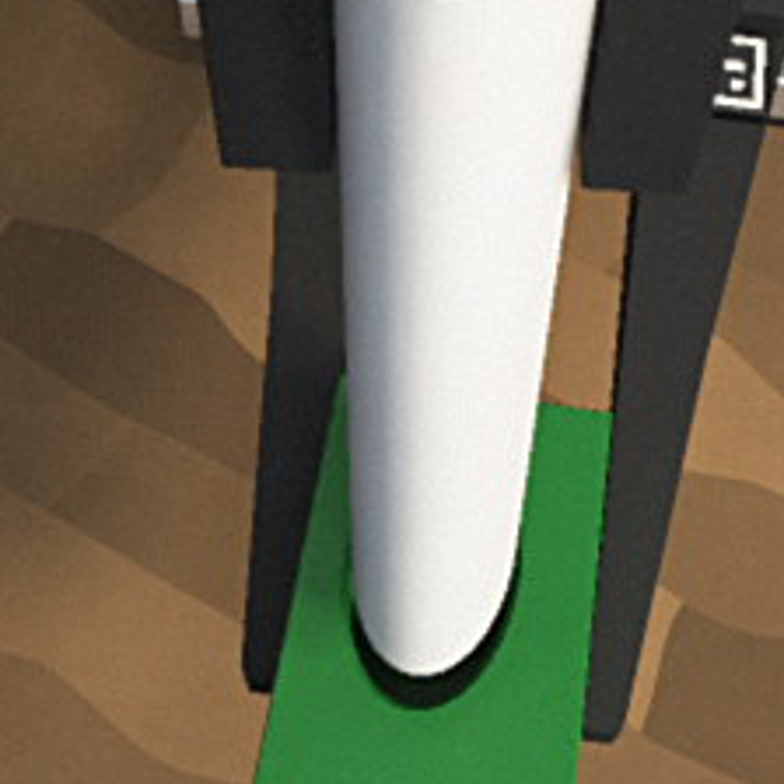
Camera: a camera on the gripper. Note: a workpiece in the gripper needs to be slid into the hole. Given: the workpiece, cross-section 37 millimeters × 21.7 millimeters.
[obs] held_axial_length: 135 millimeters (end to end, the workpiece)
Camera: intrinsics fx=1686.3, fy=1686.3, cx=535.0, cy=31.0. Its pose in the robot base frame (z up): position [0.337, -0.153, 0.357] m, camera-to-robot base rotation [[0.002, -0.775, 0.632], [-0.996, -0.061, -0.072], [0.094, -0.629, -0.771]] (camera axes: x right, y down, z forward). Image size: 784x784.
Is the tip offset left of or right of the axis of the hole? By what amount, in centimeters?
0.03 cm right
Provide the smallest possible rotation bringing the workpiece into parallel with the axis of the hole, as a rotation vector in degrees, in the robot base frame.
[0, -1, 0]
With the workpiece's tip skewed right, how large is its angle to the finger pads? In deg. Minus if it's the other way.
0.2
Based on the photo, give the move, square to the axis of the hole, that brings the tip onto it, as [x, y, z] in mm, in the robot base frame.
[0.6, 0.2, 0.0]
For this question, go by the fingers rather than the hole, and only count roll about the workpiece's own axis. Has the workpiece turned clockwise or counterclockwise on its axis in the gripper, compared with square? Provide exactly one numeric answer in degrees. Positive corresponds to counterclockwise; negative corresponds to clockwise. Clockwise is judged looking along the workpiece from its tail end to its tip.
-5.4
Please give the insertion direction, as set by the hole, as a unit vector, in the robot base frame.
[0.00, -0.02, -1.00]
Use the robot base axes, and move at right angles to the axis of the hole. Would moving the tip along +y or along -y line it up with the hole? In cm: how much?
0.02 cm +y
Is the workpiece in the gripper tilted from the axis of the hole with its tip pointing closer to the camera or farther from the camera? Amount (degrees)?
0.6° closer
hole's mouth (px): x=432, y=565
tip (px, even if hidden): x=435, y=541
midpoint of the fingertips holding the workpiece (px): x=459, y=130
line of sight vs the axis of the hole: 21.9°
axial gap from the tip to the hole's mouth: 0.99 cm
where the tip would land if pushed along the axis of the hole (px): x=433, y=569
